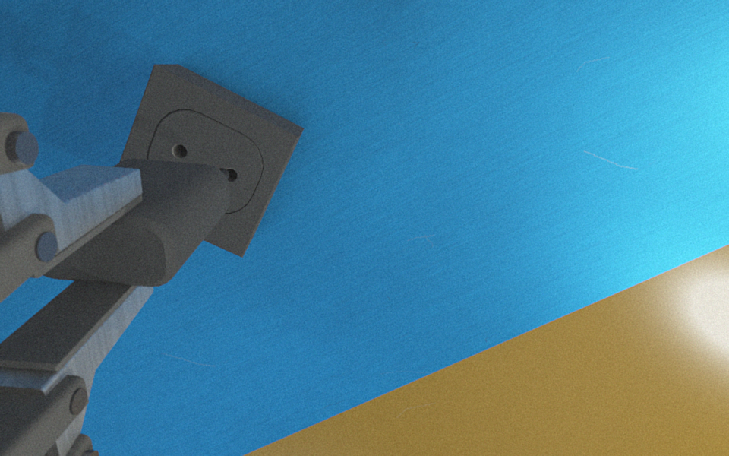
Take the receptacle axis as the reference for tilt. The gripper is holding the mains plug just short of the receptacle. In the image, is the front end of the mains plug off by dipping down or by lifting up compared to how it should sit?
up
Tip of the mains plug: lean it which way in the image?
Left
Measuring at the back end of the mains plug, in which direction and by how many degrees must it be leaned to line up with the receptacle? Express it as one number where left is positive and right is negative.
-3.5°
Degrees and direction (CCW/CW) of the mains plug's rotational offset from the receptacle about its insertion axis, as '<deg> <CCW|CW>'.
23.0 CCW
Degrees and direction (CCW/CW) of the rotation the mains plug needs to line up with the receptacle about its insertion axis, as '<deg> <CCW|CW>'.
23.0 CW
